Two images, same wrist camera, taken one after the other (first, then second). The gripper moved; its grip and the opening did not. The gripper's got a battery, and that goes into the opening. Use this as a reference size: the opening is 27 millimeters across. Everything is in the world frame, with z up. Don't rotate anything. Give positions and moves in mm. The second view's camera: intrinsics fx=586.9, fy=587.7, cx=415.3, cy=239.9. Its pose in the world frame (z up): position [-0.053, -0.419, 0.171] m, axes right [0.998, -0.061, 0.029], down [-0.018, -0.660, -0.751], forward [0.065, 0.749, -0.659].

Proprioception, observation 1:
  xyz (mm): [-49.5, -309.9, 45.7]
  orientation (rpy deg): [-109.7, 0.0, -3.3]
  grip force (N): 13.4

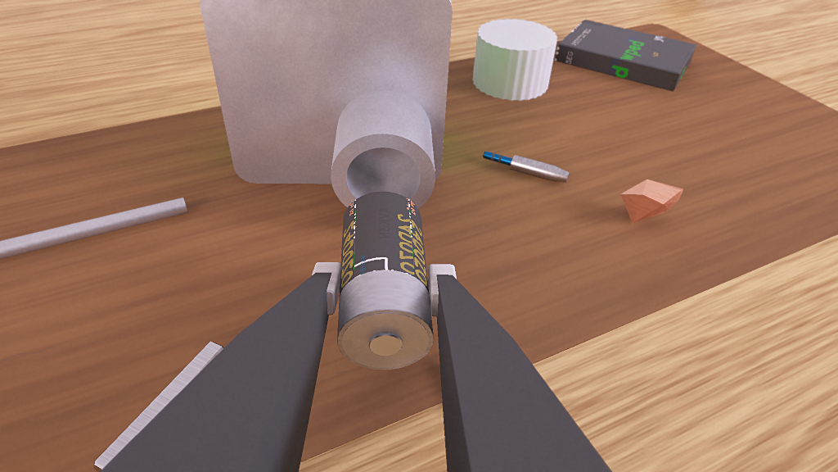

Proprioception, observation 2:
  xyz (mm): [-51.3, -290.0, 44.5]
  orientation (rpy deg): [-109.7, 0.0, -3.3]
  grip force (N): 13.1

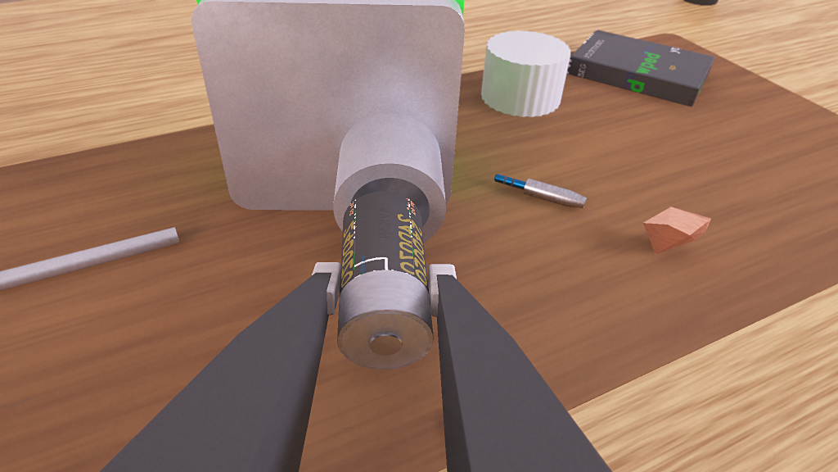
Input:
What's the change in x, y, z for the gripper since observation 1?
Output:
[-1.8, 19.9, -1.2]
